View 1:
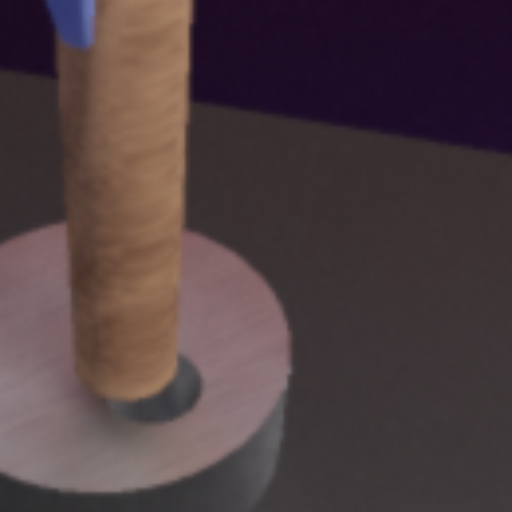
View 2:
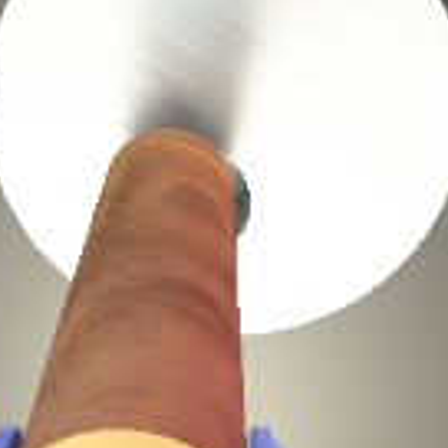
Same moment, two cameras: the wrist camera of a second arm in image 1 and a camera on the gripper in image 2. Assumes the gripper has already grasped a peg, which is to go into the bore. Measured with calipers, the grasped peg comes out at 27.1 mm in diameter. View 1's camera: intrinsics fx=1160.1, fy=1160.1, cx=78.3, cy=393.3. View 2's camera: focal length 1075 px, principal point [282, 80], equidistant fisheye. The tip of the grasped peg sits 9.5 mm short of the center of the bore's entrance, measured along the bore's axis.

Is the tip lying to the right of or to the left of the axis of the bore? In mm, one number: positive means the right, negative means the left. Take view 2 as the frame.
-4.7

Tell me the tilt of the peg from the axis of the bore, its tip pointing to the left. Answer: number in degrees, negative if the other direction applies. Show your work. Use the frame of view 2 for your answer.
Tip at [168, 190]
50 mm back along its center line: [155, 289]
If it were straight, that would be at [143, 289]
The difference has a component of 12.6 px to the right
At about 6.13 px/mm, that's 12.6 / 6.13 = 2.1 mm
Its back end leans asin(2.1 / 50) = 2° that way, so its tip points to the left
So: +2

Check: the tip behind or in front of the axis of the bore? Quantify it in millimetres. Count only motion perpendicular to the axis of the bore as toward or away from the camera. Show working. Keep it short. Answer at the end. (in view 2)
View 2: tip at [168, 190], bore at [188, 202]
View 1: tip at [125, 361], bore at [151, 384]
Let g be the gap along the axis, d the offset away from view 2's camera, and s the offset to the right in view 2
s ≈ -4.7 mm
In view 2 it looks -1.6 mm out along the axis: 0.34 g + 0.94 d + 0.03 s = -1.6
In view 1 it looks 6.1 mm out along the axis: 0.65 g - 0.51 d + 0.56 s = 6.1
Solving: g = 9.5 mm, d = -5.0 mm
So: in front, 5.0 mm

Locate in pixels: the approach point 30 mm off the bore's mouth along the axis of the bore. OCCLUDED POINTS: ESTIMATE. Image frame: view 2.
[178, 255]

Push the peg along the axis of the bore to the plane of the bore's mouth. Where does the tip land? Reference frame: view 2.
[172, 176]

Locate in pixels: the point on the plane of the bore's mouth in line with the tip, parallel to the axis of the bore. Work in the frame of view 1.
[126, 385]
